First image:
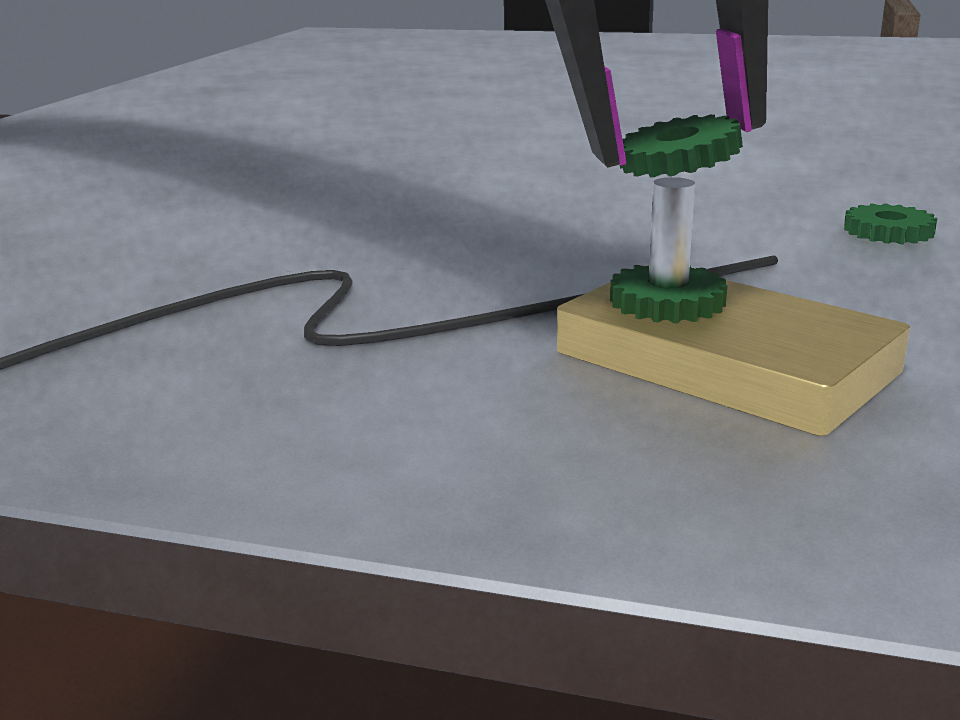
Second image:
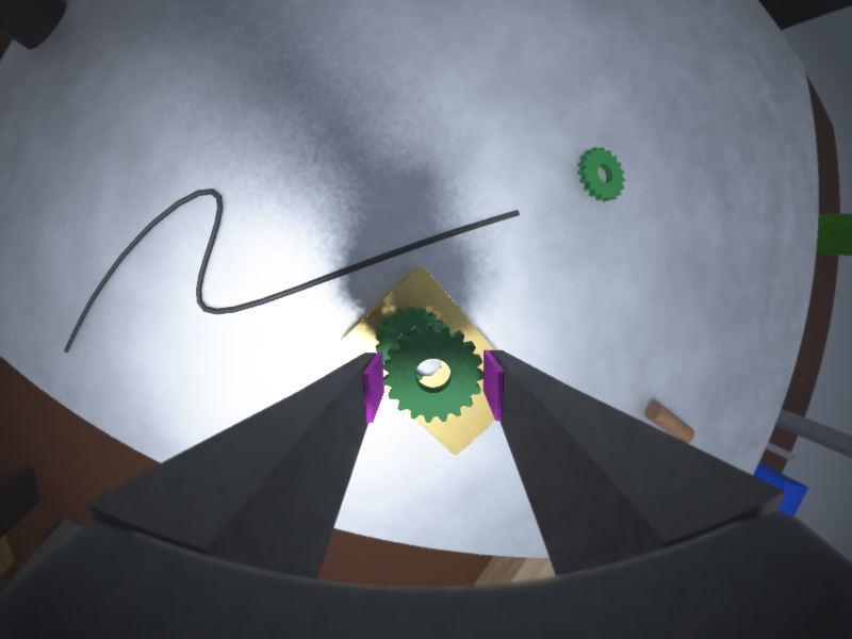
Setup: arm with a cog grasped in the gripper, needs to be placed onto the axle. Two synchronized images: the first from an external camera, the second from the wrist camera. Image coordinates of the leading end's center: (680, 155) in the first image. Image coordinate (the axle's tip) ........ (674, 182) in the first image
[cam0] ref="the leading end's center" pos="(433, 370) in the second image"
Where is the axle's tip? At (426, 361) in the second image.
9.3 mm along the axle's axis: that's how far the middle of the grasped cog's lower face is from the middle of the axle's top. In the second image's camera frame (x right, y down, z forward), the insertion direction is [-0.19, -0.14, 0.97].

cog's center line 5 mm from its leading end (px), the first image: (678, 141)
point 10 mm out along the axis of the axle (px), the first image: (675, 152)
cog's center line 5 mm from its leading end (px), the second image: (433, 374)
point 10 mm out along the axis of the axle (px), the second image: (430, 367)
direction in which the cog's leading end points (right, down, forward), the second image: [0.01, -0.15, 0.99]
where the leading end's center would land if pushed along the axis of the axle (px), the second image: (428, 365)
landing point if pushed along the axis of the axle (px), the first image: (678, 183)

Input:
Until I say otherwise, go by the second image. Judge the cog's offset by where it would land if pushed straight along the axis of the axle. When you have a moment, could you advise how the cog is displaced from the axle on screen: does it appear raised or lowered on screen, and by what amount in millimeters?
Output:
Lowered, 1.7 mm

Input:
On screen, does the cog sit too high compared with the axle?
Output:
No

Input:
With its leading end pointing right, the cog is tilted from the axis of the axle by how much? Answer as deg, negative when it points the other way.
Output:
11.8

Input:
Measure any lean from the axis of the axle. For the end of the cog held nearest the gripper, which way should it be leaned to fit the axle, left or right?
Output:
right

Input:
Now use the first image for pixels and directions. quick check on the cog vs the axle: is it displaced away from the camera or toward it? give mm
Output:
toward the camera, 1.3 mm

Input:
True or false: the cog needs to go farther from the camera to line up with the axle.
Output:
True
